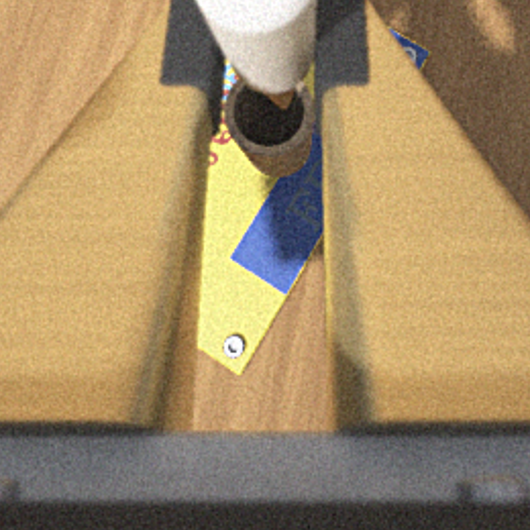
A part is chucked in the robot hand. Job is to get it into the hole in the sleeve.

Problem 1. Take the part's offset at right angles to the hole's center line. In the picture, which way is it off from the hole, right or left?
right
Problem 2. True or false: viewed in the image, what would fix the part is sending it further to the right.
False
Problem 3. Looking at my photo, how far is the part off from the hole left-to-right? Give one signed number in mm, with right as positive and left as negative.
+3 mm
